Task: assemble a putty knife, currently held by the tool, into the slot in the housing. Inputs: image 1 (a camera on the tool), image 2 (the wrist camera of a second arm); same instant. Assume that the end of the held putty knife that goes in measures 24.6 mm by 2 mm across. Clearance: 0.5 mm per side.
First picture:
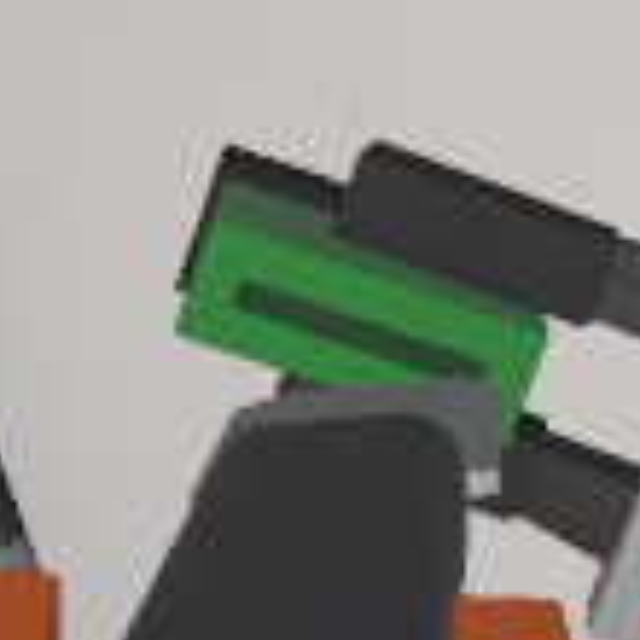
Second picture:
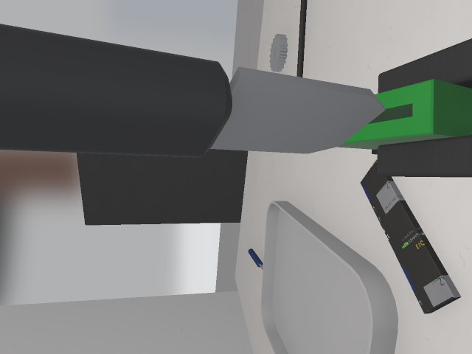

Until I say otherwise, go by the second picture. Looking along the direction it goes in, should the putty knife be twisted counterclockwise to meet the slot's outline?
No.

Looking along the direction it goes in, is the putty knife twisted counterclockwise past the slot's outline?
Yes.

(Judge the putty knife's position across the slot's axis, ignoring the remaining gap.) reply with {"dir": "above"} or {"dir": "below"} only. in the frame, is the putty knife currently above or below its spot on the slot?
{"dir": "below"}

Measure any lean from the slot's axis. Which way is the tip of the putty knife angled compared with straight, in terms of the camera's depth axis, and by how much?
Toward the camera, 4°

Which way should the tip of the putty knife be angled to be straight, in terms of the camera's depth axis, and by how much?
Away from the camera, 4°

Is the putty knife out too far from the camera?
No
